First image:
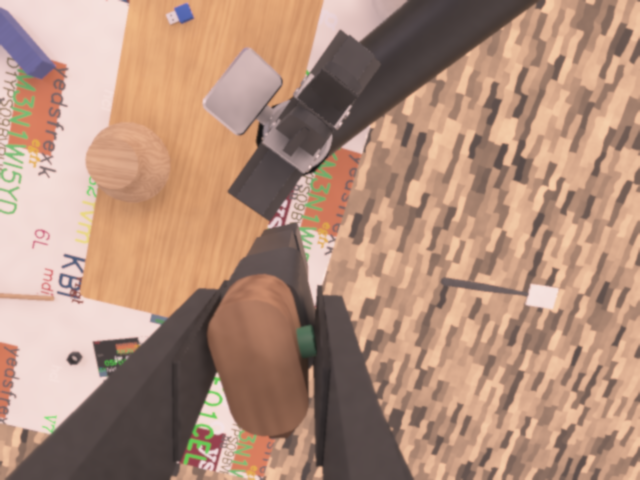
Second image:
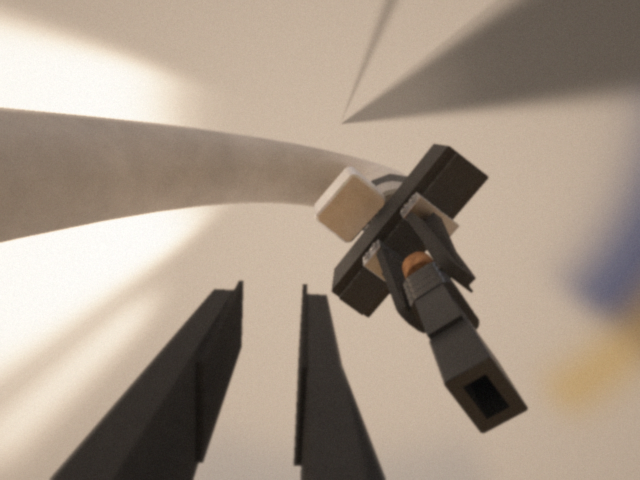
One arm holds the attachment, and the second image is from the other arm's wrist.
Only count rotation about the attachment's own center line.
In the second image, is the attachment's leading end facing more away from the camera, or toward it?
Toward

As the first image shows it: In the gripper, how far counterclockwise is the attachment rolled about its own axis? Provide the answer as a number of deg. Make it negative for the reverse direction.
17

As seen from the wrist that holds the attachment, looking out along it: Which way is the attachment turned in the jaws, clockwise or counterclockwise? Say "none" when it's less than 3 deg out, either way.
Counterclockwise
